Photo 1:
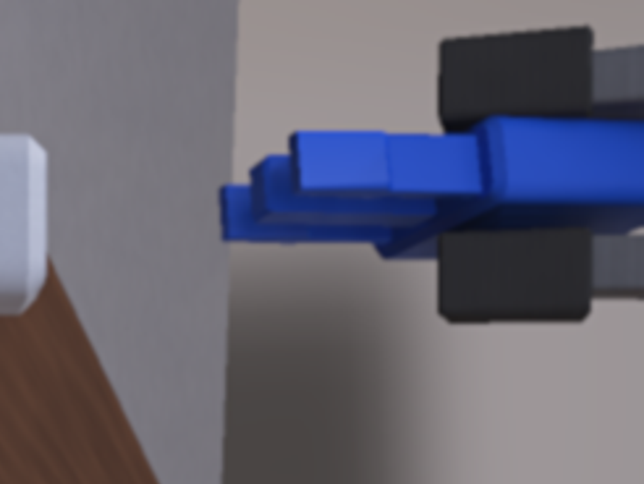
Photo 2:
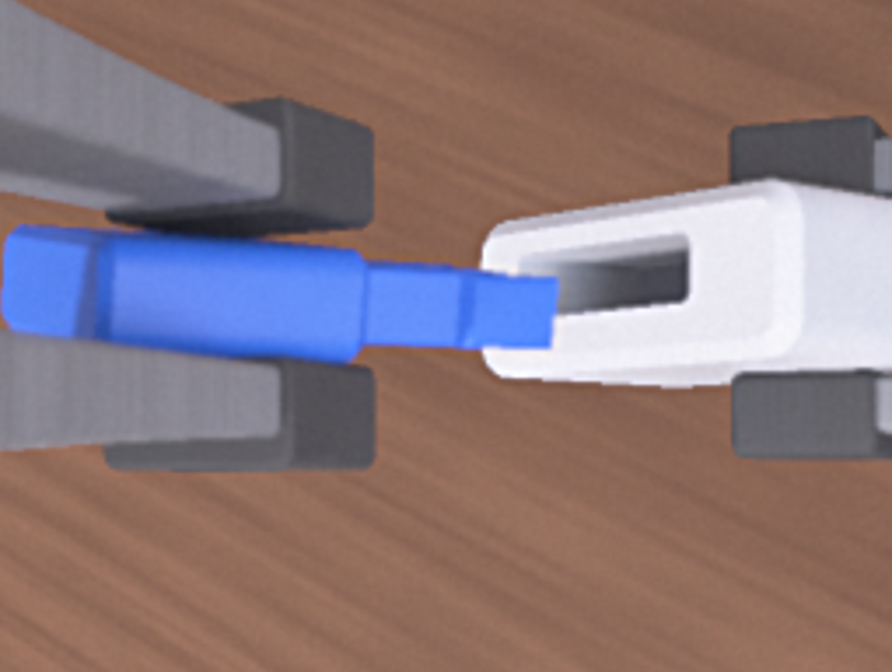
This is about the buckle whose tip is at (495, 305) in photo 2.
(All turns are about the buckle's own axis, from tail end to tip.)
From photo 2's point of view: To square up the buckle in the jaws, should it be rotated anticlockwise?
Yes
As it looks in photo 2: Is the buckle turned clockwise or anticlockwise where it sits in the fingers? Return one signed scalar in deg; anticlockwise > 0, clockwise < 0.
-10
